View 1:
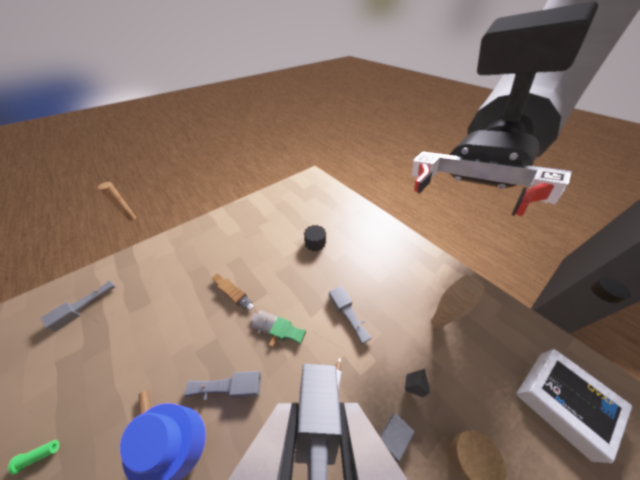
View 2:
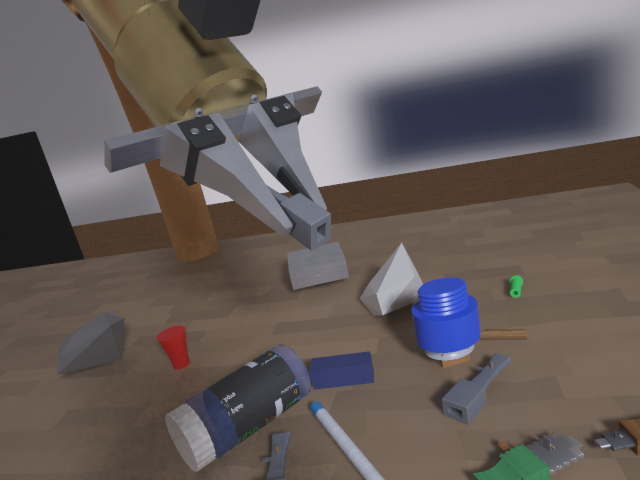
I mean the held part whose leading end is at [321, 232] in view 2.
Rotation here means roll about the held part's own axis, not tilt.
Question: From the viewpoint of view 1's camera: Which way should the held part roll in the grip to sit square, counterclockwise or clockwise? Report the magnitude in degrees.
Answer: Counterclockwise, 6 degrees
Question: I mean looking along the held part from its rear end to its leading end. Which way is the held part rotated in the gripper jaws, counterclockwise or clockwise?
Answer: Clockwise
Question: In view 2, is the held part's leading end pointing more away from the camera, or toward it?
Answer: Toward
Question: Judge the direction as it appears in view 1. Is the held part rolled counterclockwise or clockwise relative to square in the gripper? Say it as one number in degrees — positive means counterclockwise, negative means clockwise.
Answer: -6
